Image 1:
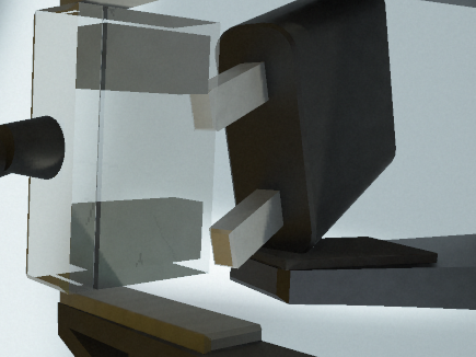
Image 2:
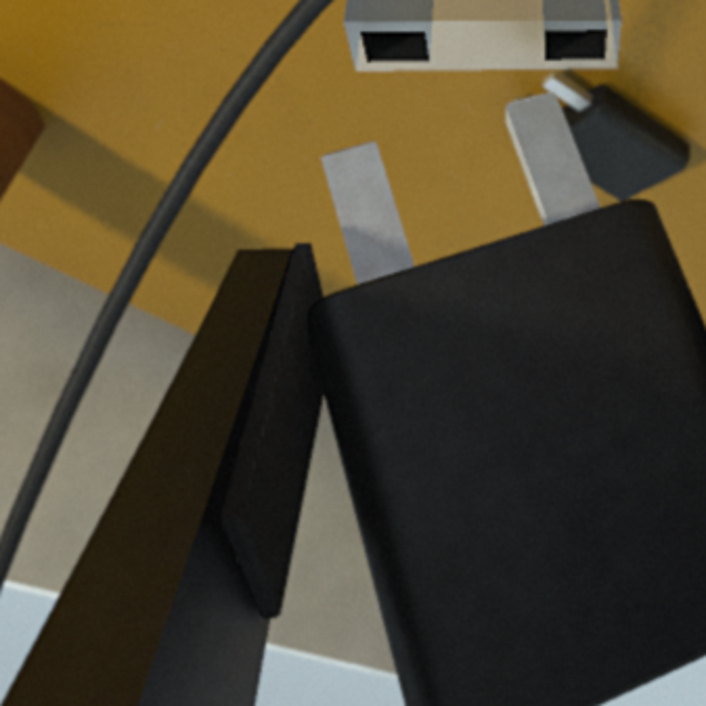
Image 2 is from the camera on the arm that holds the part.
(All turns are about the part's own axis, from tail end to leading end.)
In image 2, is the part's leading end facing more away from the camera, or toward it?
away

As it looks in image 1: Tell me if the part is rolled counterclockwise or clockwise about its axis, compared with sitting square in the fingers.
counterclockwise

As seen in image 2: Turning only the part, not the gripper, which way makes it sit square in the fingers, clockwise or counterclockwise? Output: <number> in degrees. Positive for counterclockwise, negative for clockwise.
2

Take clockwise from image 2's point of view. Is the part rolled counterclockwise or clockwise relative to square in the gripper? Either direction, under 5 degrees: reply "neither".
neither
